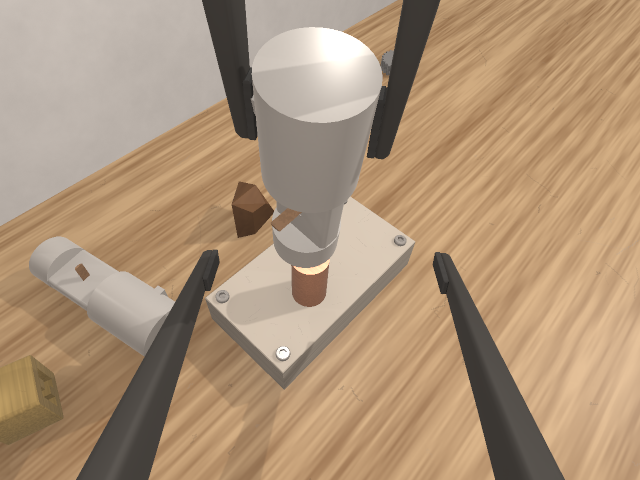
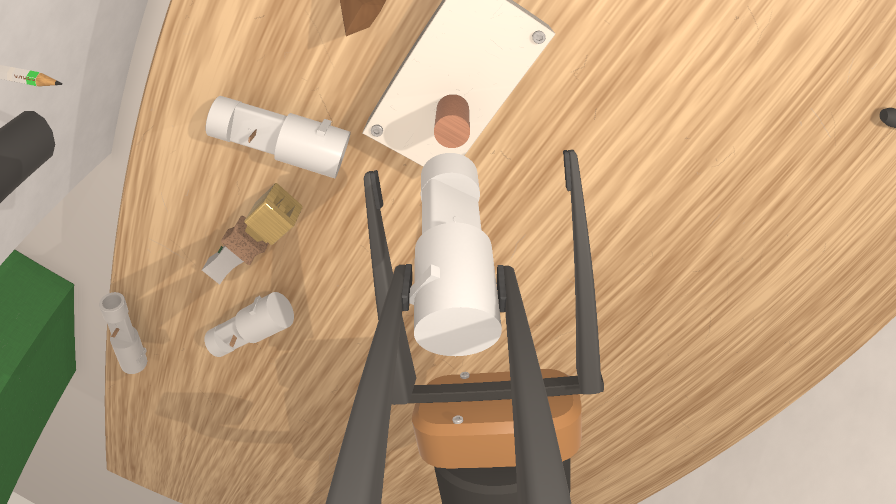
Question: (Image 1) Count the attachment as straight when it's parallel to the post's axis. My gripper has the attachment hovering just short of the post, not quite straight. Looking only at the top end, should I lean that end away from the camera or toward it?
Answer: Away from the camera.
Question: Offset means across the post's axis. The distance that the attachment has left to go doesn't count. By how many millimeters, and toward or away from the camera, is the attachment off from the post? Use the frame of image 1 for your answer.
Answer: 8 mm toward the camera.
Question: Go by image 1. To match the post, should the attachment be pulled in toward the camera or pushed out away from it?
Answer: Pushed out
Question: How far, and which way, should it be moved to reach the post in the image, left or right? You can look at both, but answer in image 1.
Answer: 2 mm right
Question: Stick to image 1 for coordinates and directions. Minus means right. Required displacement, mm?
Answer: -2 mm
